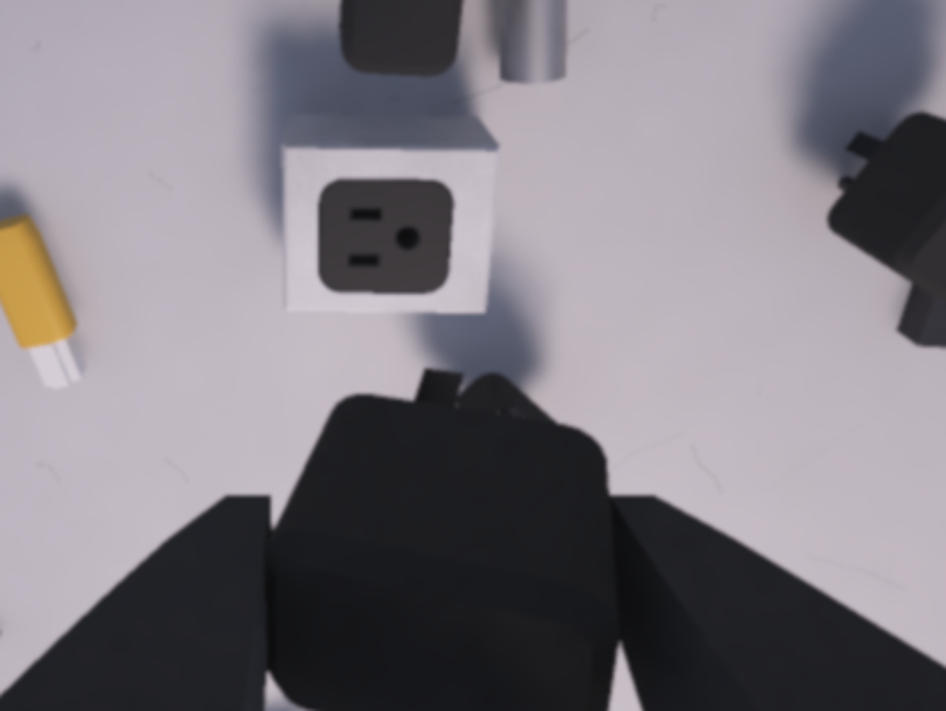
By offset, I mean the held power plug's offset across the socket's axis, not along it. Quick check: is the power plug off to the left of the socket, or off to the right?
It's off to the right.
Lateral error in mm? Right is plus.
9 mm
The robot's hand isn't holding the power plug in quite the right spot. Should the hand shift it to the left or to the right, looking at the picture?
It should shift it to the left.
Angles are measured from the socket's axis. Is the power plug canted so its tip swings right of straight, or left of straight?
Right
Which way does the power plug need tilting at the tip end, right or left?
Left
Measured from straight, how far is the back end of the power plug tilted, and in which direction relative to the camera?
4.6°, toward the camera
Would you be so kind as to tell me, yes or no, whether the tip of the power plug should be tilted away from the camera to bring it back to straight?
No
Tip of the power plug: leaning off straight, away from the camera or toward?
Away
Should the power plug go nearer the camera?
No
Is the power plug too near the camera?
Yes
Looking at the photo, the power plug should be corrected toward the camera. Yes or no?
No
